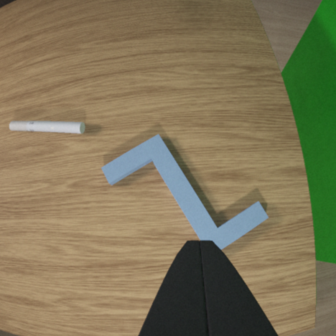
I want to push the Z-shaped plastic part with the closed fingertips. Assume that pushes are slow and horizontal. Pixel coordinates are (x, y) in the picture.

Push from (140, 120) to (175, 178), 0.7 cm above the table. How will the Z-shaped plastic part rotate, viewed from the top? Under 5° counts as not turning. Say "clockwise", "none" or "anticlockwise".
none
